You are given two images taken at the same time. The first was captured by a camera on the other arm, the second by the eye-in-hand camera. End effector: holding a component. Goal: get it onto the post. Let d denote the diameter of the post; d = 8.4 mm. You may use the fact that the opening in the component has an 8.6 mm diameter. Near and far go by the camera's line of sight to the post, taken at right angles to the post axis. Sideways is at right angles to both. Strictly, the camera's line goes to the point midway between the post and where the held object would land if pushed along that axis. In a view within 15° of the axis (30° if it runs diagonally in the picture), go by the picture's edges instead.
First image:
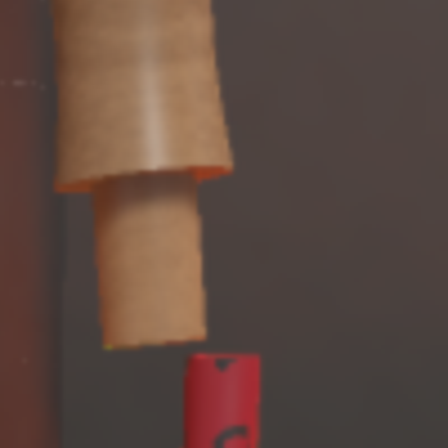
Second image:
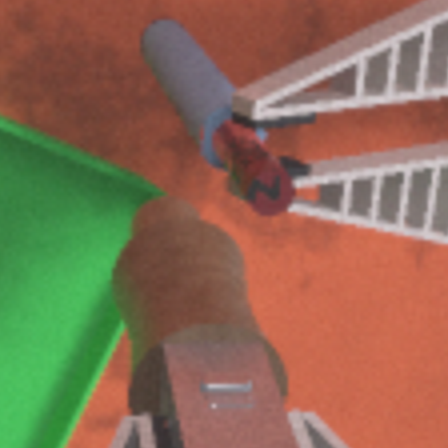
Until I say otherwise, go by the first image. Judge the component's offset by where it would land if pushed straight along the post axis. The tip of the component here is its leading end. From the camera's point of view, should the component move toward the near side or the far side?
Toward the near side.
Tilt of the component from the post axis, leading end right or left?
Right
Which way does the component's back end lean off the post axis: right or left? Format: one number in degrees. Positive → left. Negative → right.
6
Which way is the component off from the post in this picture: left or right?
left
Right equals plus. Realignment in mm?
8 mm
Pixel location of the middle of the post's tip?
(222, 356)
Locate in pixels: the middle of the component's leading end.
(154, 343)
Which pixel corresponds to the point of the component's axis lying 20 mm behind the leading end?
(142, 178)
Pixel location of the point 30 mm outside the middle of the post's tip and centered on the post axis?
(233, 69)
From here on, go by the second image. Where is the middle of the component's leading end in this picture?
(165, 230)
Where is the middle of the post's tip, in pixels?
(271, 193)
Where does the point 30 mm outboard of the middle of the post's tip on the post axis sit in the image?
(313, 252)
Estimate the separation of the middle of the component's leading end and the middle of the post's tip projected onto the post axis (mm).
1
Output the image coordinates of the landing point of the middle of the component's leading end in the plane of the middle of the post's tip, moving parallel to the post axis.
(164, 228)
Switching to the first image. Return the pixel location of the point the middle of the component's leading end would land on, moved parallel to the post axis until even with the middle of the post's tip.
(154, 349)
